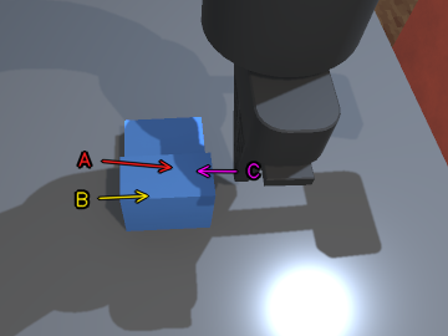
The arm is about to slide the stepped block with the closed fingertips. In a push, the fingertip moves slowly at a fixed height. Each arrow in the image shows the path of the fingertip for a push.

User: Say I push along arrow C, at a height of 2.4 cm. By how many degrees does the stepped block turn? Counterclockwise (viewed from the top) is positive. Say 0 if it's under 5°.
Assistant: 0
